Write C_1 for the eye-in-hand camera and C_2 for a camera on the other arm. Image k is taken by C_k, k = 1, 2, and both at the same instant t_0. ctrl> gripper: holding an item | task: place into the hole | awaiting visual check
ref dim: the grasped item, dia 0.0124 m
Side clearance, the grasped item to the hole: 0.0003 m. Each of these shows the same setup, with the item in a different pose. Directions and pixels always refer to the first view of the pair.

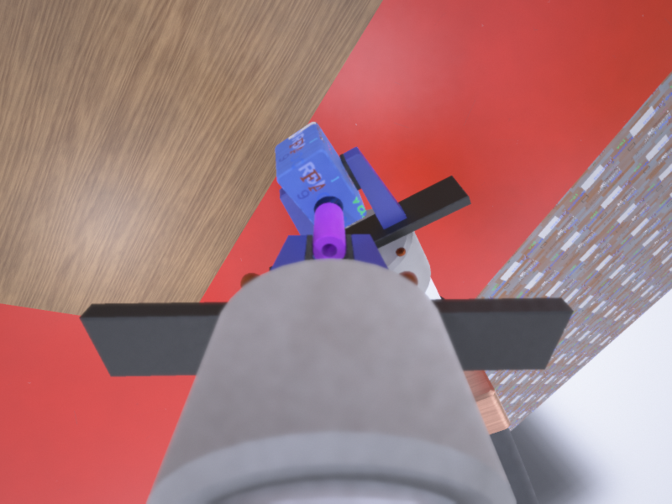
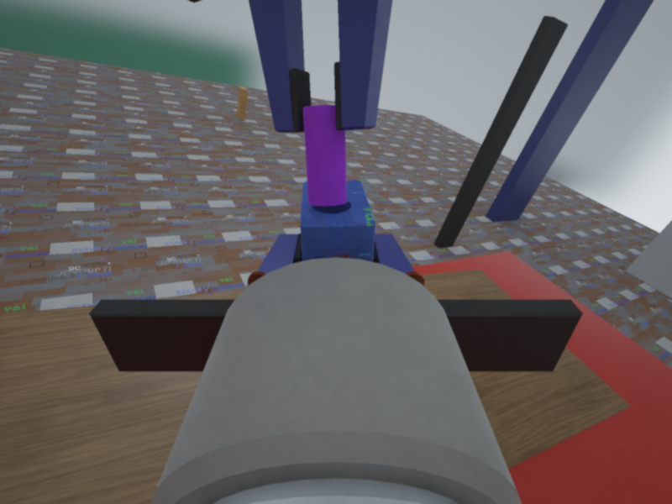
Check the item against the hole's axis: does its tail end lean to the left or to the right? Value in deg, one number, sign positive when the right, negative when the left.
-6
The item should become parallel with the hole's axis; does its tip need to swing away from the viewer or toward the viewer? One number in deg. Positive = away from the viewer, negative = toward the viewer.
-12
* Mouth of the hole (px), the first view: x=328, y=208
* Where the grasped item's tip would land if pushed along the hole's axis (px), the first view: x=328, y=213

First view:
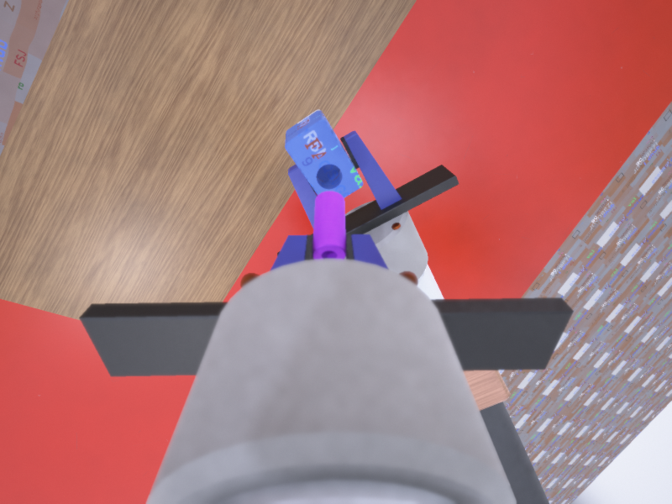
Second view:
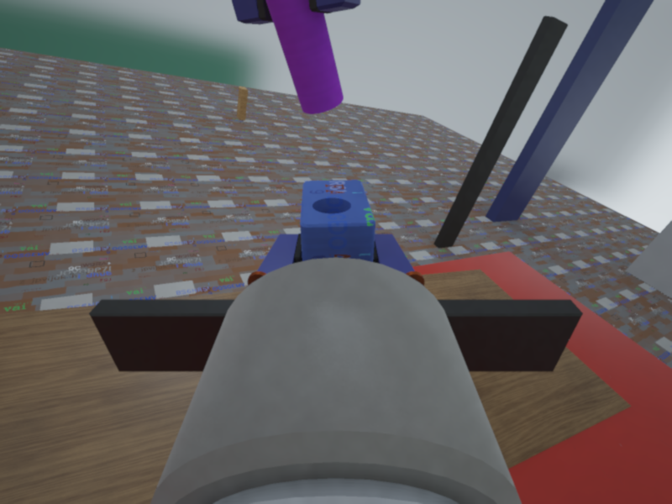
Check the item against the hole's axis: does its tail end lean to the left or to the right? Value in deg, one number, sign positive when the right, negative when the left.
-10
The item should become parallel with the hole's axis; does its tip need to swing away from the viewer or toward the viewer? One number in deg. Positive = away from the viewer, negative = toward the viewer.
18
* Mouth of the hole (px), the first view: x=329, y=176
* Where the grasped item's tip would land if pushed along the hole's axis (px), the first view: x=323, y=177

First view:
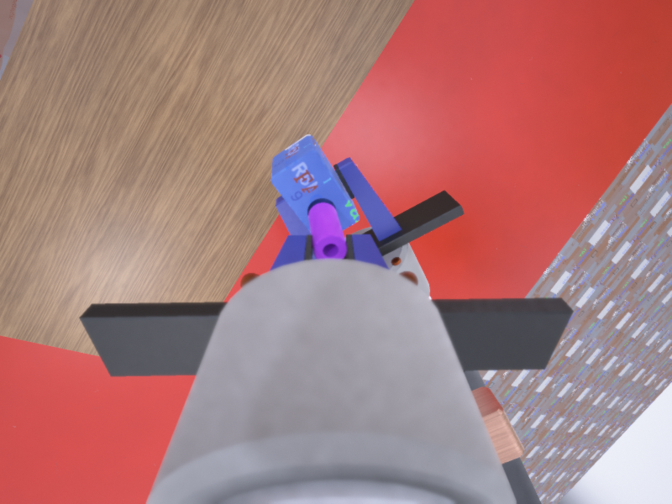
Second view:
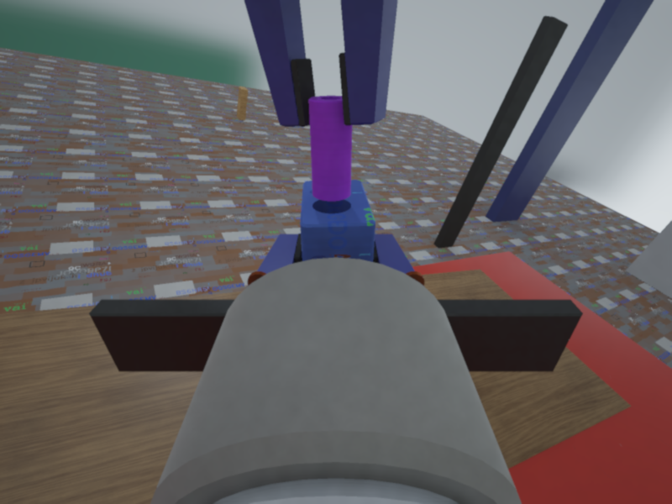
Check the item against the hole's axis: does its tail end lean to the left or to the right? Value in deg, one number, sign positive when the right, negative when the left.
0
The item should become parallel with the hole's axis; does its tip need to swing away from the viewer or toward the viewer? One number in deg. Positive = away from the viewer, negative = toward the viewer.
0
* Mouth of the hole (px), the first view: x=321, y=211
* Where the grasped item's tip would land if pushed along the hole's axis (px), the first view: x=321, y=211
